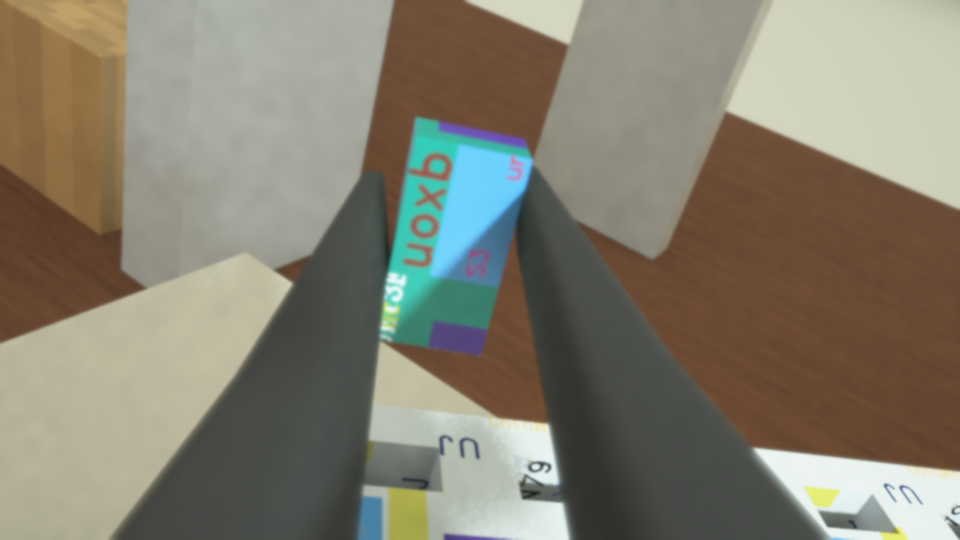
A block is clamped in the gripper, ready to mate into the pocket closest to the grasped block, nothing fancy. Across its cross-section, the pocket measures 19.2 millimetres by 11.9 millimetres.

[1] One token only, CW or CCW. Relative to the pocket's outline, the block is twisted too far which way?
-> CW

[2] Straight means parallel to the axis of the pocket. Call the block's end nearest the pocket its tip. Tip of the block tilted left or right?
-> Right

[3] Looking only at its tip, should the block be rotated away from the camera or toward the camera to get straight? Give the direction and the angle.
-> Away from the camera, 5°

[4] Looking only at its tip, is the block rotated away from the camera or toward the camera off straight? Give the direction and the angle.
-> Toward the camera, 5°

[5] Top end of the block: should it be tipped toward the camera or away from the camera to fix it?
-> toward
